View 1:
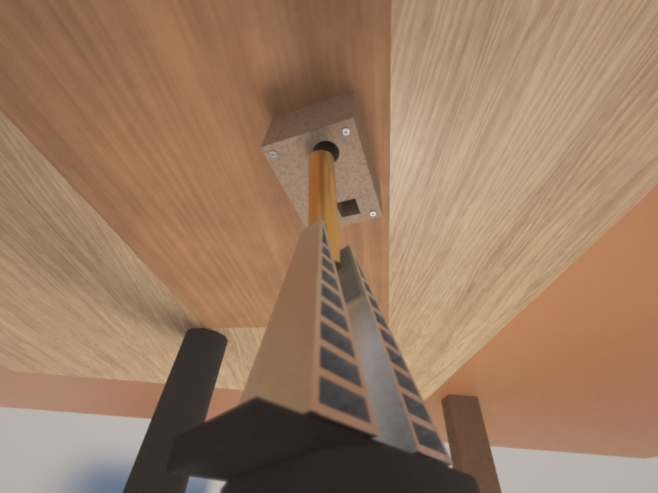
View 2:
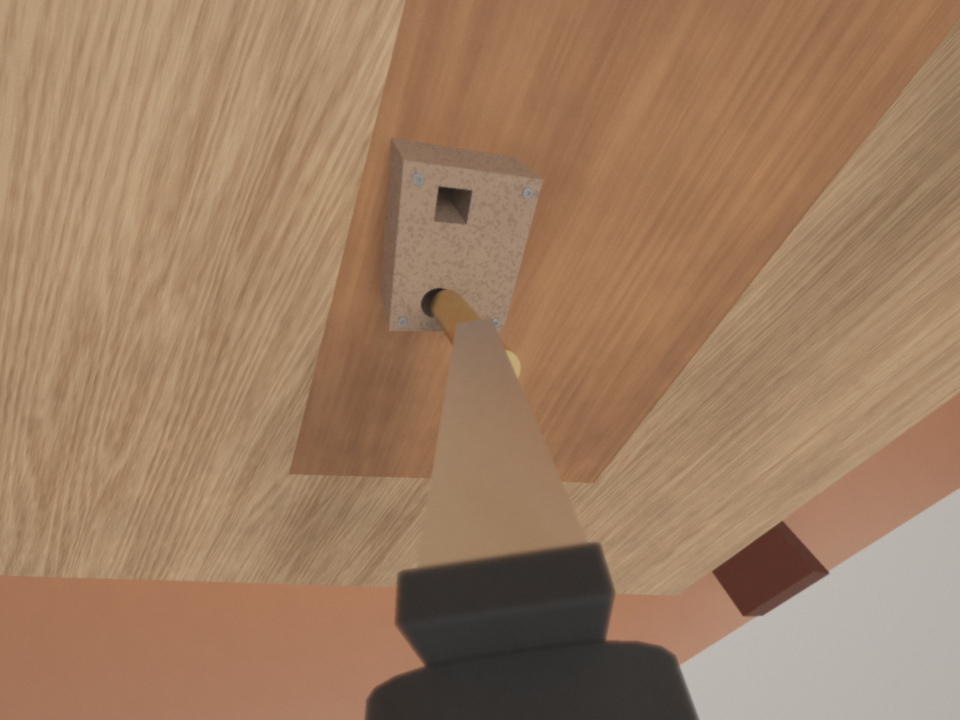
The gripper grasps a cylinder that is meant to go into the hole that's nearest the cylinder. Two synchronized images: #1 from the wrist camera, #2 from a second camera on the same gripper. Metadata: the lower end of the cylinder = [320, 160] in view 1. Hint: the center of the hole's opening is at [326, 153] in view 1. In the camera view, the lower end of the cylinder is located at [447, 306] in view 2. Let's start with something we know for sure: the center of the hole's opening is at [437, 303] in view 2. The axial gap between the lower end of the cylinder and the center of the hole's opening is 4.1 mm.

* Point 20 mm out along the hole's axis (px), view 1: [323, 173]
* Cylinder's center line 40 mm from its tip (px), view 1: [323, 218]
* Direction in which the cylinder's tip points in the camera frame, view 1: [-0.04, -0.87, 0.49]
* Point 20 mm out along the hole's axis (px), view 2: [448, 328]
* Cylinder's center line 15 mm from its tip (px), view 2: [455, 317]
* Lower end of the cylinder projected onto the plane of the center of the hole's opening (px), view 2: [445, 301]
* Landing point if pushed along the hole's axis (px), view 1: [321, 156]
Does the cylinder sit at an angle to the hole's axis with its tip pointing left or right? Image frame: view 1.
Left
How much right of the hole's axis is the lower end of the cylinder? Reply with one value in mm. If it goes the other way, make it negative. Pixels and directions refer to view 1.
-2.3
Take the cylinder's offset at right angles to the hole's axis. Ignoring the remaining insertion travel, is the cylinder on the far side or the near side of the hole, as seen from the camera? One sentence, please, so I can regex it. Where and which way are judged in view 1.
It is on the far side.
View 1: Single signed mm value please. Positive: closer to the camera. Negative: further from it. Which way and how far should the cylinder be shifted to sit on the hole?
2.4
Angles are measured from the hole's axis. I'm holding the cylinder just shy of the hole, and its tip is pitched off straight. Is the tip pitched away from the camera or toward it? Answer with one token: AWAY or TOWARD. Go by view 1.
TOWARD
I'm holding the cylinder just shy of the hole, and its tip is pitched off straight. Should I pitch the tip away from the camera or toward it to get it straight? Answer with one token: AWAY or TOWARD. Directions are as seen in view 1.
AWAY
